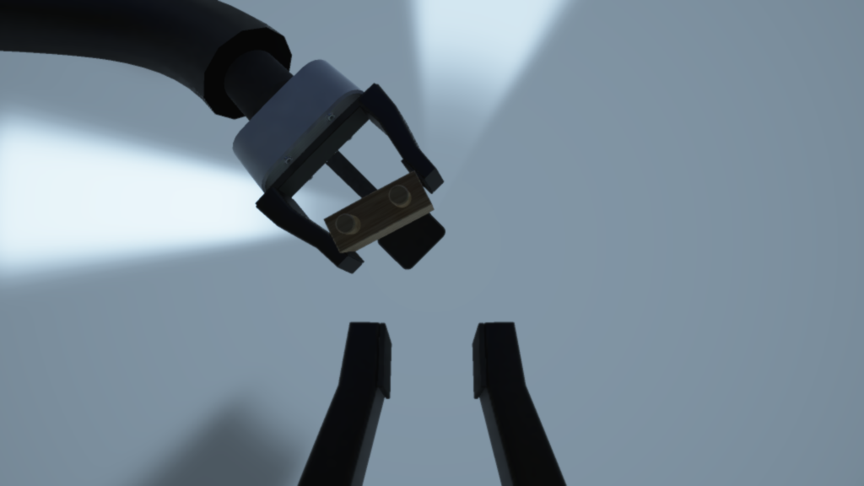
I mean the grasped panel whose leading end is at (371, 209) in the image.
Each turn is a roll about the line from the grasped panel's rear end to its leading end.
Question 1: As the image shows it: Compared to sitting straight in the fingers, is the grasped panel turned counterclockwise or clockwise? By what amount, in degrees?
clockwise, 18°
